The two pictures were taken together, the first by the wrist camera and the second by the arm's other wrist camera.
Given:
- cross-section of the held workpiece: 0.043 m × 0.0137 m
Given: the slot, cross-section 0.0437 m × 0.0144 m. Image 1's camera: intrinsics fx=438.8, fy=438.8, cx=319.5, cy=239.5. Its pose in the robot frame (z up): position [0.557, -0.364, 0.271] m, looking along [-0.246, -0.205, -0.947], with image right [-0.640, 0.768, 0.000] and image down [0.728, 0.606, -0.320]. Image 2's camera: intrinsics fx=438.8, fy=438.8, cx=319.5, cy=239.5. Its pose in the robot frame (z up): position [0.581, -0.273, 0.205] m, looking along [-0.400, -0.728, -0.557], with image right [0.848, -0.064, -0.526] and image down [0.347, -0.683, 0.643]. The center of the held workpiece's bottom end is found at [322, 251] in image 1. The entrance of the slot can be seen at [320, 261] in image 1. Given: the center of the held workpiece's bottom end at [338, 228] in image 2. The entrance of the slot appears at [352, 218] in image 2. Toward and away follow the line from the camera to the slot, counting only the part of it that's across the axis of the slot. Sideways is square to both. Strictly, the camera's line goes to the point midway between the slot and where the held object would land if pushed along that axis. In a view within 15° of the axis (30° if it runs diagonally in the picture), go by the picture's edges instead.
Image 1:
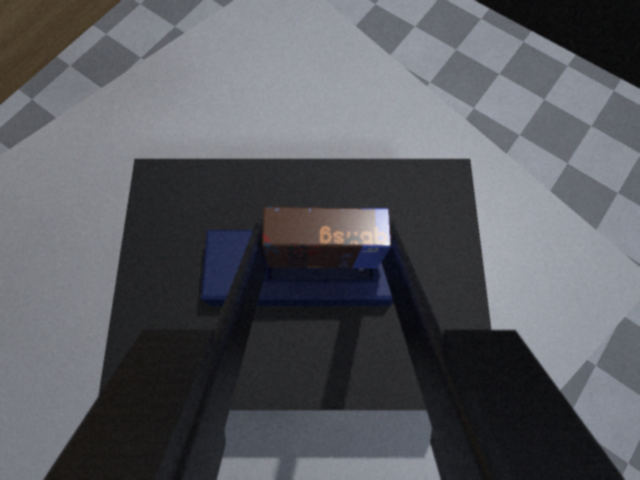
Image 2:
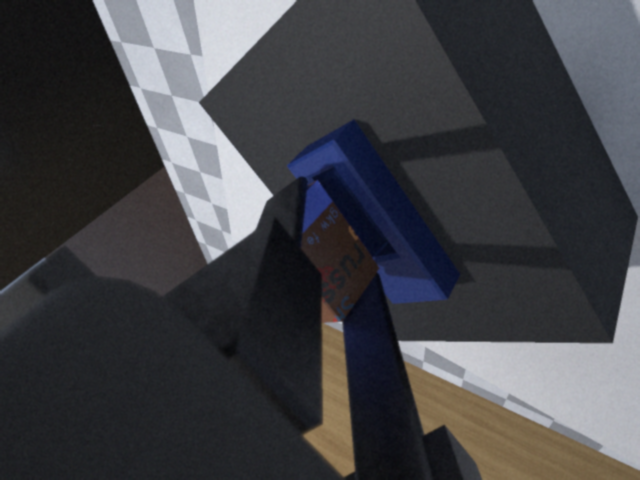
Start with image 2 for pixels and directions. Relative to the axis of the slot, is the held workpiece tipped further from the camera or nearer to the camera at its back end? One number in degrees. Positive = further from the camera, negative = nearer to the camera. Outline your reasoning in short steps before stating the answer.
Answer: Leading end at [338, 228]
10 mm back along its center line: [325, 244]
If it were straight, that would be at [325, 245]
The difference has a component of 0.5 px nearer to the camera
At about 1.46 px/mm, that's 0.5 / 1.46 = 0.3 mm
Its back end leans asin(0.3 / 10) = 2° that way, so its leading end points further from the camera
Answer: -2
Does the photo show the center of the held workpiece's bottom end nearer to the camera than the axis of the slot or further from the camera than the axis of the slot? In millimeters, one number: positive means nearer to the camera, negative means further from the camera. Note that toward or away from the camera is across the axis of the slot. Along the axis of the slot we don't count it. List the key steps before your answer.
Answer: Image 2: leading end at [338, 228], slot at [352, 218]
Image 1: leading end at [322, 251], slot at [320, 261]
Let g be the gap along the axis, d the offset away from image 2's camera, and s the offset to the right in image 2
s ≈ -1.6 mm
In image 2 it looks 6.5 mm out along the axis: 0.78 g + 0.63 d = 6.5
In image 1 it looks 3.9 mm out along the axis: 0.27 g + 0.88 d - 0.38 s = 3.9
Solving: g = 7.1 mm, d = 1.6 mm
Answer: -1.6
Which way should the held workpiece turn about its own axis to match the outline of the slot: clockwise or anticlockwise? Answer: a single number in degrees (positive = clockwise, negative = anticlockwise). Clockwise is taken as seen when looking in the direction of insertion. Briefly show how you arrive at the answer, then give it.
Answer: Across its leading end, its midline runs from [308, 185] to [367, 268]
Matched to the slot, that would run from [308, 185] to [367, 268]
So it's rolled about 0°
Answer: 0
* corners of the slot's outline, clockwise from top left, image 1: [268, 244], [372, 244], [373, 278], [267, 278]
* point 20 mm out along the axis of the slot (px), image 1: [320, 246]
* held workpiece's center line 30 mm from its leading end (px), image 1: [326, 226]
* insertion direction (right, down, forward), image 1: [0.00, 0.32, 0.95]
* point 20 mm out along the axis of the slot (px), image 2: [326, 250]
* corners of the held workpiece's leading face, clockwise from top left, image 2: [298, 190], [318, 181], [378, 266], [356, 270]
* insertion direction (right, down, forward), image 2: [0.53, -0.64, 0.56]
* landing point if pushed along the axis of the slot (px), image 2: [347, 217]
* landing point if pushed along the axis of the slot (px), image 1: [322, 256]
